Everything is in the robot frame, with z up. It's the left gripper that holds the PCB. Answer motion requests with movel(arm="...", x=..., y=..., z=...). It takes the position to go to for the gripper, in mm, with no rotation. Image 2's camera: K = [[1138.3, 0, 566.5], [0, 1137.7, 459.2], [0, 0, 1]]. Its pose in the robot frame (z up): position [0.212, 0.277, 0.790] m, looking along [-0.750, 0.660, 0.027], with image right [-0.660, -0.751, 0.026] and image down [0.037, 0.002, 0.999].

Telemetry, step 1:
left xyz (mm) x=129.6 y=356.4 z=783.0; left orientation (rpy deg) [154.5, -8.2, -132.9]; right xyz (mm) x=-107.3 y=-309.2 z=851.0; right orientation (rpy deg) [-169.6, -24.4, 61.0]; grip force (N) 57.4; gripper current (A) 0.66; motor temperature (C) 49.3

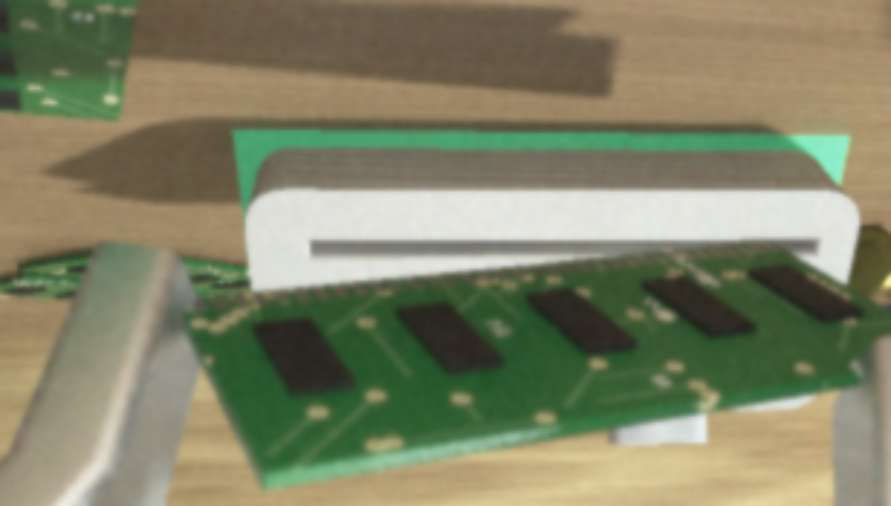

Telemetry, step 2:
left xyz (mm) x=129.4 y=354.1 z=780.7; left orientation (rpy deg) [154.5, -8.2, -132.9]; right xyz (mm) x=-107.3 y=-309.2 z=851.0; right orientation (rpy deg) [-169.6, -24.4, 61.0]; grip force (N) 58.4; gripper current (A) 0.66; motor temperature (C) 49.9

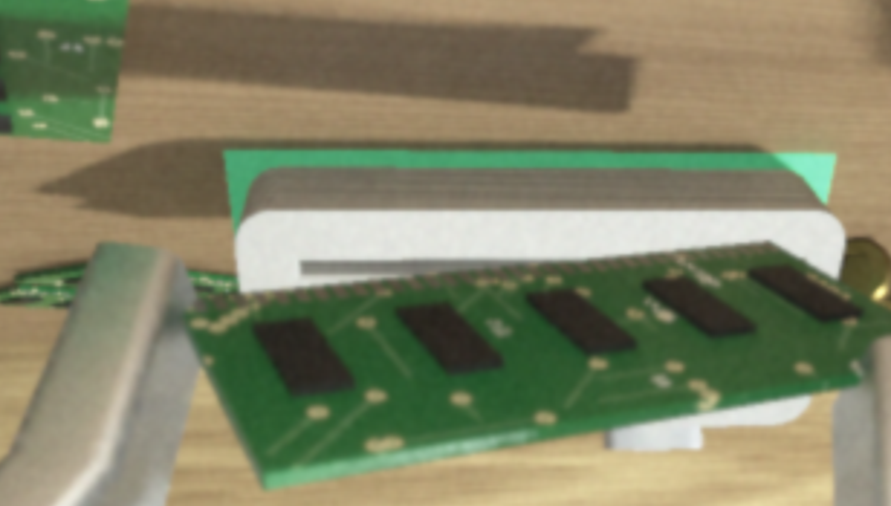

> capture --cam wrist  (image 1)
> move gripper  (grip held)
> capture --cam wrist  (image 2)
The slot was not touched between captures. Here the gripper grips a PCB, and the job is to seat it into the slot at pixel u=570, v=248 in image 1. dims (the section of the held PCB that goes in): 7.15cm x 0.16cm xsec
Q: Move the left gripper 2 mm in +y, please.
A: movel(arm="left", x=129.4, y=356.1, z=780.7)
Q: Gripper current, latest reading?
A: 0.66 A
